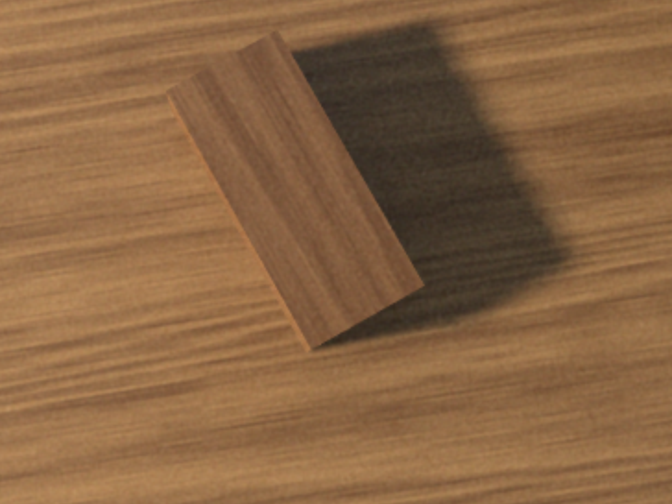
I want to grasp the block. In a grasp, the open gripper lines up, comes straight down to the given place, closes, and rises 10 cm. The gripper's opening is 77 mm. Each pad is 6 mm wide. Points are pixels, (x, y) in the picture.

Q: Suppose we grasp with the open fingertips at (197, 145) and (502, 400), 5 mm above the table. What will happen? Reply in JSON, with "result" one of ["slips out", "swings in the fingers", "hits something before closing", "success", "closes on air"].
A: {"result": "hits something before closing"}
